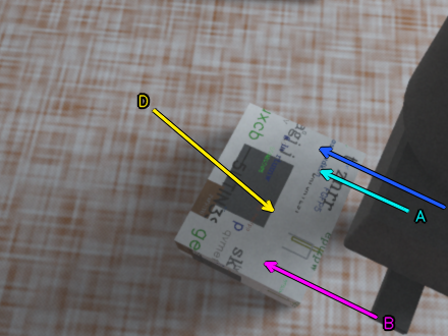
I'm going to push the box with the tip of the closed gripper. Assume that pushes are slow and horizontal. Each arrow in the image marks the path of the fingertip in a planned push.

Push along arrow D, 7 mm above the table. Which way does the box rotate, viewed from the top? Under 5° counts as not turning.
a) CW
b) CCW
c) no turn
c
